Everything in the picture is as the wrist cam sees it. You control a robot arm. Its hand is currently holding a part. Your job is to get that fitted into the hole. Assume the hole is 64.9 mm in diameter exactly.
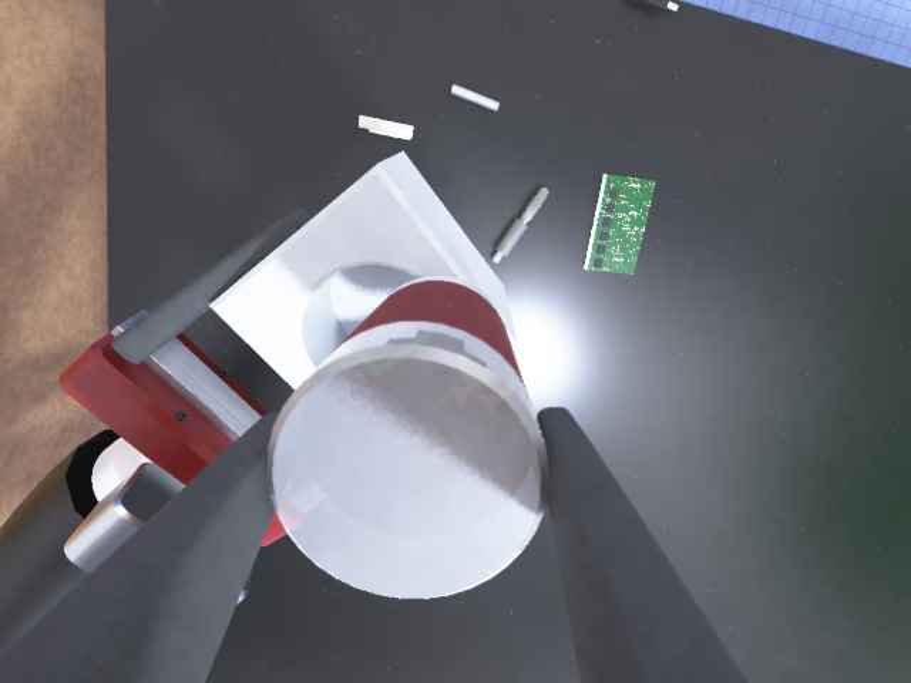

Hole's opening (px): (376, 339)
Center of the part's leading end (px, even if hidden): (438, 342)
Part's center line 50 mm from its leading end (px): (428, 385)
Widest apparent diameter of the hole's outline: 153 px
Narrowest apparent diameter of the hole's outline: 134 px
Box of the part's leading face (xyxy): [376, 280, 501, 401]
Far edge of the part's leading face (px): (422, 399)
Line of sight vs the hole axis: 27°
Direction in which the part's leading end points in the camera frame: [0.04, -0.23, 0.97]
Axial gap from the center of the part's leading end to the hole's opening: 6 mm
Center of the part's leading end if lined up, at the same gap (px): (373, 345)
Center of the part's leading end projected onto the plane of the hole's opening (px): (439, 336)
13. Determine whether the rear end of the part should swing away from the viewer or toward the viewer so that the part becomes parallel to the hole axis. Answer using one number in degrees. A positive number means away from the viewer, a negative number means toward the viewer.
+10
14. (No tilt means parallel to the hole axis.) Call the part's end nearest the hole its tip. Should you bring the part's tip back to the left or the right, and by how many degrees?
The left, 3°
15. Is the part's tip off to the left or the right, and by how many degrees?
The right, 3°
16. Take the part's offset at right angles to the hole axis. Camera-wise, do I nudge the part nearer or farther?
farther
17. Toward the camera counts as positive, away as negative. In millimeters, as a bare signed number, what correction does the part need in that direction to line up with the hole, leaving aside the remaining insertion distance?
-9
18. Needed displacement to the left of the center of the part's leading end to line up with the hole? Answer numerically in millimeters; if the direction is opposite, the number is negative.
+26
